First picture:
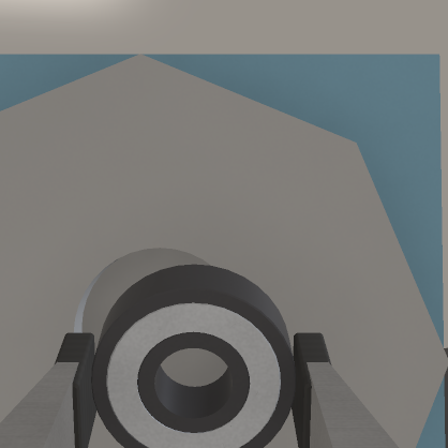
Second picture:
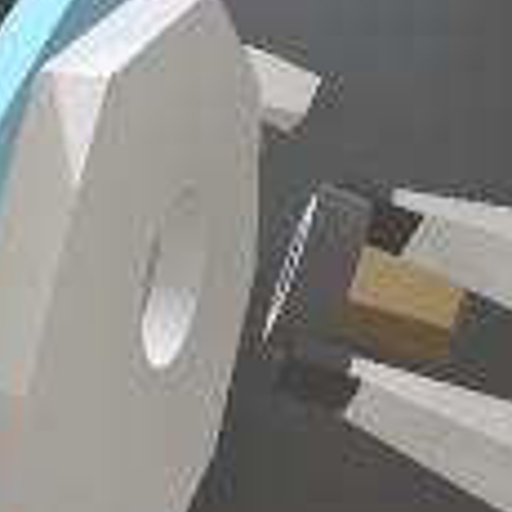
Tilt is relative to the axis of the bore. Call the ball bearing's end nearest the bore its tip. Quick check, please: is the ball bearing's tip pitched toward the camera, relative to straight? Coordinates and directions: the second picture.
Yes
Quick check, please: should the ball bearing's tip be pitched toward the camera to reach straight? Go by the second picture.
No
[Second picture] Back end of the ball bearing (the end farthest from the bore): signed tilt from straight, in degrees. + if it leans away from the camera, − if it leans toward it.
15°
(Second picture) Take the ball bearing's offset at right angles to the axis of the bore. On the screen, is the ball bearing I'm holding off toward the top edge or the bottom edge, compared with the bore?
top
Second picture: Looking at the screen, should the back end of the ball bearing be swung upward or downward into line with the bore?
upward
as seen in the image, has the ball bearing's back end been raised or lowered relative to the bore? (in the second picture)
it's been lowered.
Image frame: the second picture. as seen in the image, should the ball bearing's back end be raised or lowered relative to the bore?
it should be raised.
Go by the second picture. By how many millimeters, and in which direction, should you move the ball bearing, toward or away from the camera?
5.9 mm toward the camera
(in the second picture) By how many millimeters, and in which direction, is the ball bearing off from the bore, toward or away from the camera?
5.9 mm away from the camera
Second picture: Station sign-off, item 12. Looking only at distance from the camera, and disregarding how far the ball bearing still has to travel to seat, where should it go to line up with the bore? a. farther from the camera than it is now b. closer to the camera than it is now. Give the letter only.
b
